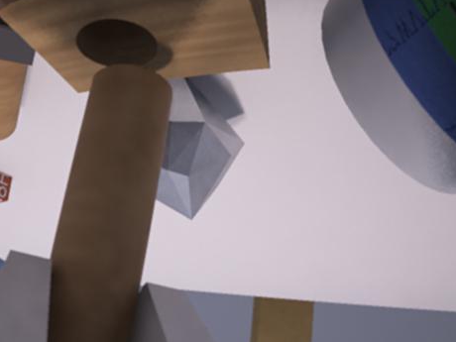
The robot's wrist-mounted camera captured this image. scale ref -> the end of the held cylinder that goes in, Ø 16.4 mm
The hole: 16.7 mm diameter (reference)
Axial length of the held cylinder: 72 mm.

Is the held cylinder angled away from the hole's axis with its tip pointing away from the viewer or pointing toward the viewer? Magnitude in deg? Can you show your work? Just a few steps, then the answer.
If it were straight, the held cylinder would be seen about 57° from end-on
It's seen about 57° from end-on
Its tail end leans 57 - 57 = 0°
=> 0°
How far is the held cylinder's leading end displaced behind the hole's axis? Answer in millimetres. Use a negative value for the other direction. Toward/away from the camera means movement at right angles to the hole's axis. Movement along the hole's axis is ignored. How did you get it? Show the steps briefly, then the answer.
Tip at [133, 85], hole at [116, 45]
Gap along the axis ≈ 7.5 mm
Pushed straight in, it lands at [136, 56]
Its miss has a component of 8.8 px away from the viewer
Scale that way ≈ 2.83 px/mm
Offset = 8.8 / 2.83 = 3.1 mm
=> 3.1
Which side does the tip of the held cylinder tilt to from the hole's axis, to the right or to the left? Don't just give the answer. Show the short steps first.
Tip at [133, 85]
50 mm back along its center line: [81, 336]
If it were straight, that would be at [102, 339]
The difference has a component of 20.5 px to the left
At about 5.84 px/mm, that's 20.5 / 5.84 = 3.5 mm
Its tail end leans asin(3.5 / 50) = 4° that way, so its tip points to the right
=> Right
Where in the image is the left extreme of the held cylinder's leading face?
[97, 79]
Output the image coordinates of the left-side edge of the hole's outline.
[75, 40]
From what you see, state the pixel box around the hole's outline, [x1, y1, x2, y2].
[76, 18, 157, 68]
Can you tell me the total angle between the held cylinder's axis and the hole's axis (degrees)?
4°
